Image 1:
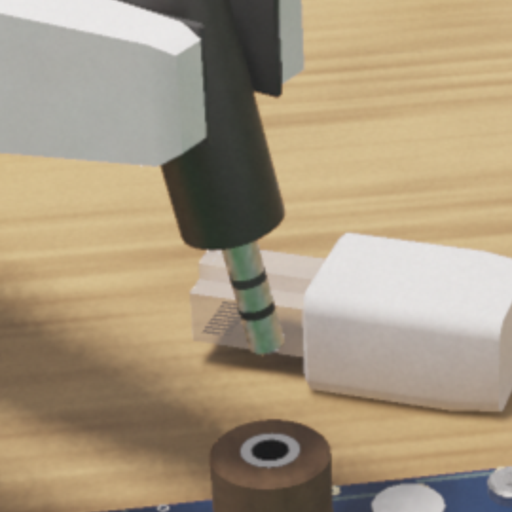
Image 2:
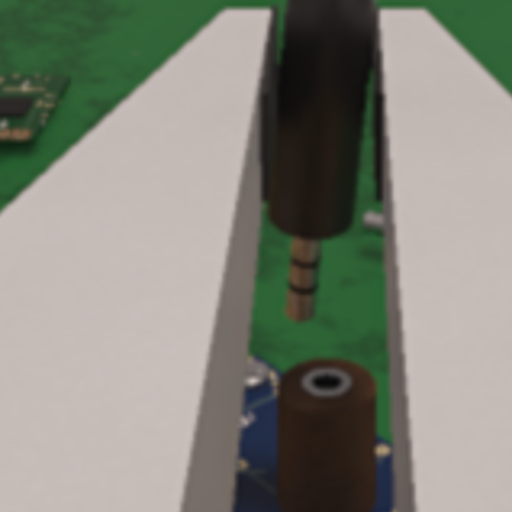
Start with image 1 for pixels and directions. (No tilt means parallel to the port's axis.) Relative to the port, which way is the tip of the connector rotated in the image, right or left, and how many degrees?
Right, 11.0 degrees
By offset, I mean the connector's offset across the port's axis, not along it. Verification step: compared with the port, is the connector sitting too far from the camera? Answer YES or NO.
YES
